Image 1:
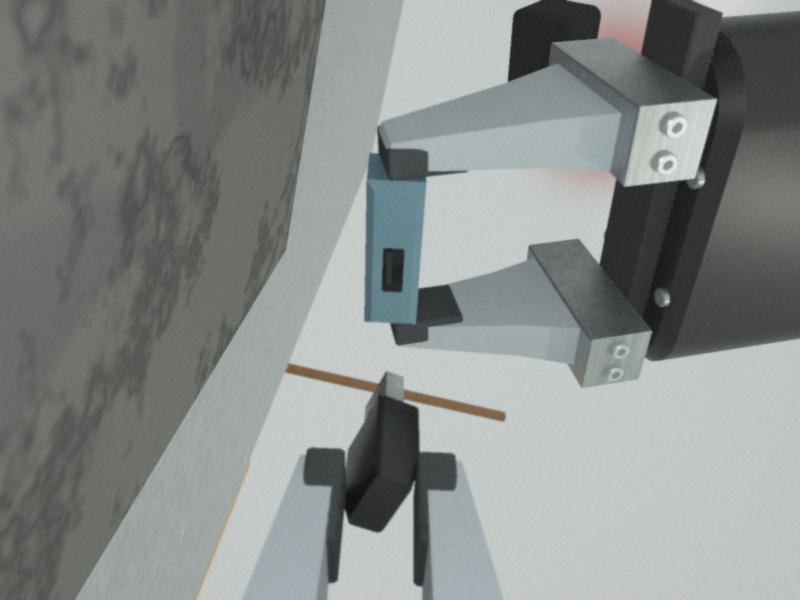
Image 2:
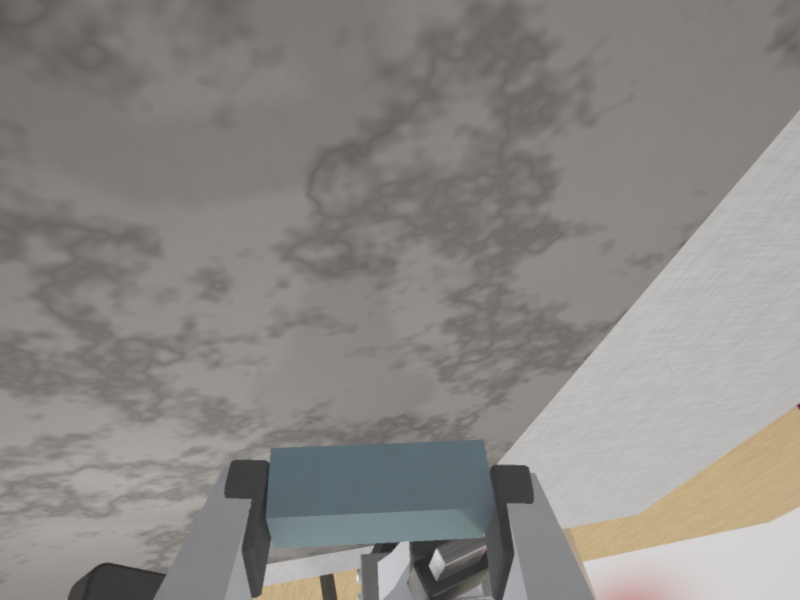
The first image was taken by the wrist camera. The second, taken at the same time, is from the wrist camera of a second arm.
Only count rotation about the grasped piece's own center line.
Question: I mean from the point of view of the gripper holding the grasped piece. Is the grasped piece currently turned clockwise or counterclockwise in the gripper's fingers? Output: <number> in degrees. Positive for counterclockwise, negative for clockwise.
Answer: -22
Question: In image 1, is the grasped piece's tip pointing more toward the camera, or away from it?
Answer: away
